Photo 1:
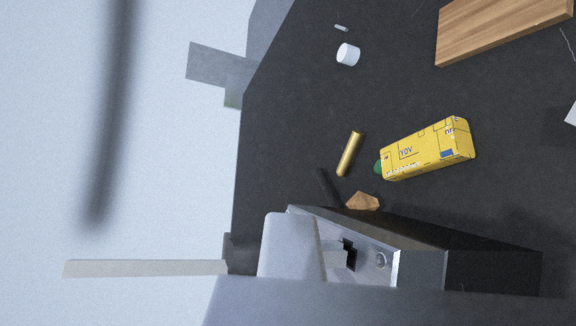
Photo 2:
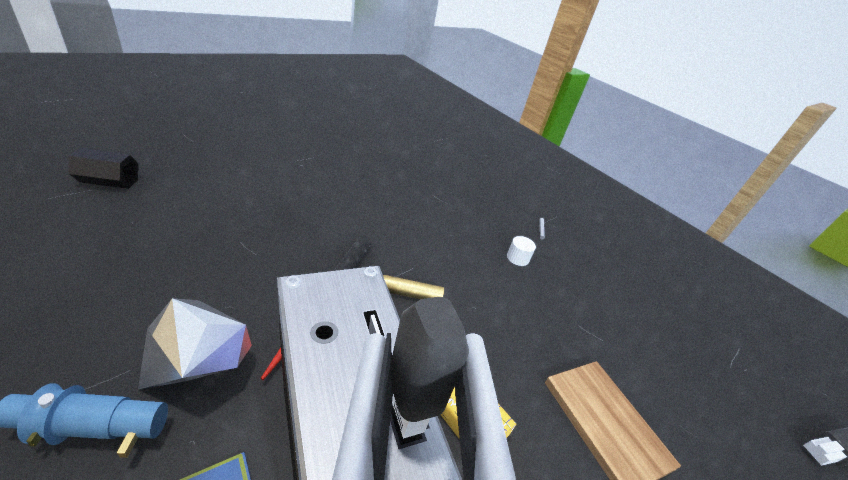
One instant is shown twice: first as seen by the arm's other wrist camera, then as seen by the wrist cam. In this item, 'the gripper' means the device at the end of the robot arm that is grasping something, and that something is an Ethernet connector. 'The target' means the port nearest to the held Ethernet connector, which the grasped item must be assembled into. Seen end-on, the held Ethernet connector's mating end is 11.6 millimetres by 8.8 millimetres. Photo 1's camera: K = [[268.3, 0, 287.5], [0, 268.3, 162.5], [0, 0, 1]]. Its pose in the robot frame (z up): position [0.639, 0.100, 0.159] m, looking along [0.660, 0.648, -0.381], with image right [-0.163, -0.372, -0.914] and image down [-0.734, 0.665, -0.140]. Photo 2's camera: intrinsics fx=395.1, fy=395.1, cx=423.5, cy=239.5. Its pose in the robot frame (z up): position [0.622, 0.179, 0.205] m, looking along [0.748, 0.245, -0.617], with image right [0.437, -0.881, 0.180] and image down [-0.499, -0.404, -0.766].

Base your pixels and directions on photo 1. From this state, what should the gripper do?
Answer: It's lined up and straight, so slide it straight in.
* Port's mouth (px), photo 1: (345, 255)
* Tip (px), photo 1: (339, 255)
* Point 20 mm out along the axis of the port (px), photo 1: (303, 254)
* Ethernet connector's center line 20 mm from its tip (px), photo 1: (296, 254)
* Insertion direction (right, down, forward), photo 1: [0.91, 0.14, 0.38]
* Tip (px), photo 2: (407, 416)
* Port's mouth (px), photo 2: (405, 422)
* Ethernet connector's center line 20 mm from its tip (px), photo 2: (419, 380)
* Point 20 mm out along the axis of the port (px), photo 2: (416, 387)
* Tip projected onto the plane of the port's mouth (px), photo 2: (405, 422)
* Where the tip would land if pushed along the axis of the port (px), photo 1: (345, 255)
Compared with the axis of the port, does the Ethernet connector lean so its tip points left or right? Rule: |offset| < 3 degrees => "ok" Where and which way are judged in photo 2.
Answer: ok
